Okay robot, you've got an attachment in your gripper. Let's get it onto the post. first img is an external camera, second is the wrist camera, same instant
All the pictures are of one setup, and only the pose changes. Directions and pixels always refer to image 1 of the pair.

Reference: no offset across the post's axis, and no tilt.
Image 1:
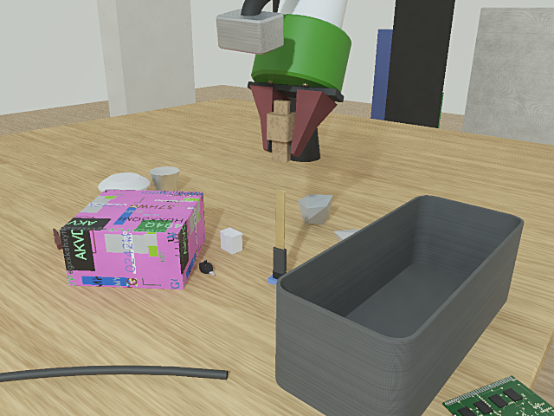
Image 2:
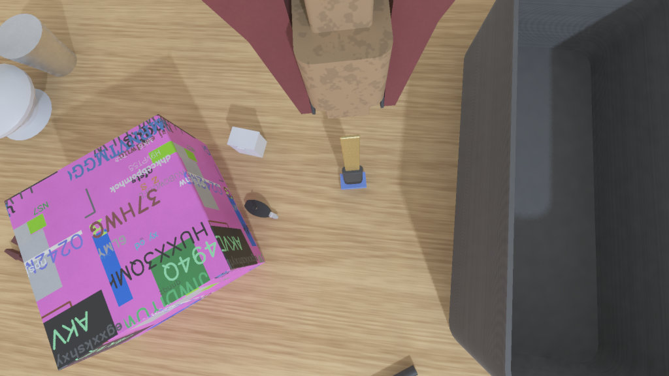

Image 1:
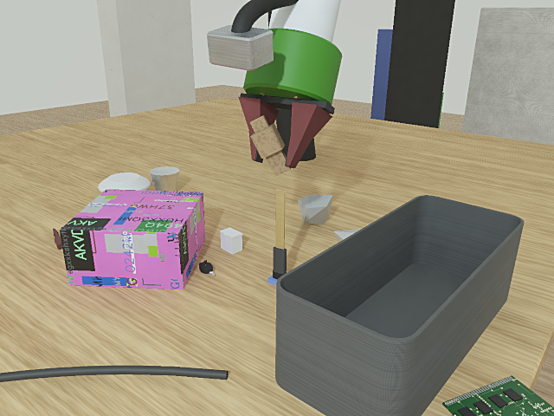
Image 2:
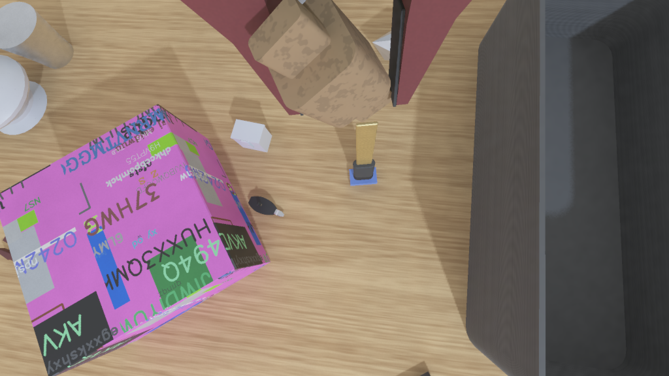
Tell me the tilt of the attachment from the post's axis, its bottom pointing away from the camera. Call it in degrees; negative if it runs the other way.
-7

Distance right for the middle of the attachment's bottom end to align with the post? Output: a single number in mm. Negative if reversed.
-2.1

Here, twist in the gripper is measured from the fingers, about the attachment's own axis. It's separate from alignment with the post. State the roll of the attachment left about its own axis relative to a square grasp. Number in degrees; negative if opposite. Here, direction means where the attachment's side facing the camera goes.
-23

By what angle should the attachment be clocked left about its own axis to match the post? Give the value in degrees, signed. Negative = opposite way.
21
